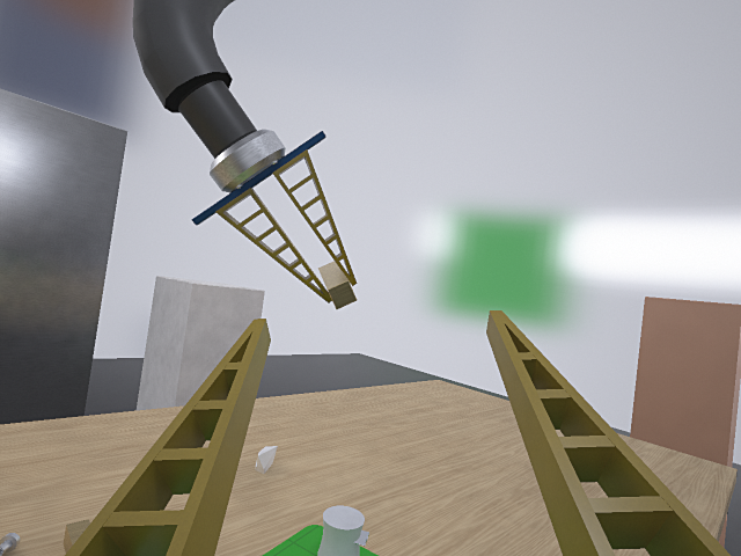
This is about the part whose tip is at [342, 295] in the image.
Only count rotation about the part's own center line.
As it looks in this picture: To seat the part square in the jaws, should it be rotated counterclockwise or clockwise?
Counterclockwise
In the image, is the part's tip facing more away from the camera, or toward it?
Toward
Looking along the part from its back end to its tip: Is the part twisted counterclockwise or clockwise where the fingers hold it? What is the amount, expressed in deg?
Counterclockwise, 11°
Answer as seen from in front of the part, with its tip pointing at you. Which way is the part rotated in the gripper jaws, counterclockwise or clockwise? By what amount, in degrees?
Clockwise, 11°
